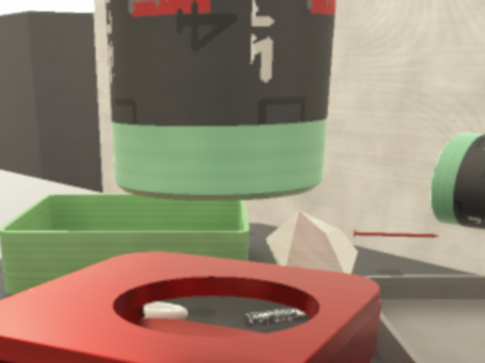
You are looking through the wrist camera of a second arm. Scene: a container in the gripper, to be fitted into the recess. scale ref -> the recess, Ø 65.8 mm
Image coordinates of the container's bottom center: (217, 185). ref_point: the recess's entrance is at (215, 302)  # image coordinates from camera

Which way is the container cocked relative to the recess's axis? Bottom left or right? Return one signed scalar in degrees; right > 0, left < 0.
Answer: 0
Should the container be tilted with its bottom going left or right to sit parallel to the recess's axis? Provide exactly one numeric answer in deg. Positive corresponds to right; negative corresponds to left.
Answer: 0
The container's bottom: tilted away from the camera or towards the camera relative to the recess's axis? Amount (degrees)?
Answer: 0 degrees
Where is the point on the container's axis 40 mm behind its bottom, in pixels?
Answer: (219, 30)
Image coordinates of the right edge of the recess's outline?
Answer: (319, 303)
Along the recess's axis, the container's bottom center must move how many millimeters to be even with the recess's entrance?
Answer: 35.6 mm
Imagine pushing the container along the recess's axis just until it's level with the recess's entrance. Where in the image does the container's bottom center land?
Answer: (215, 302)
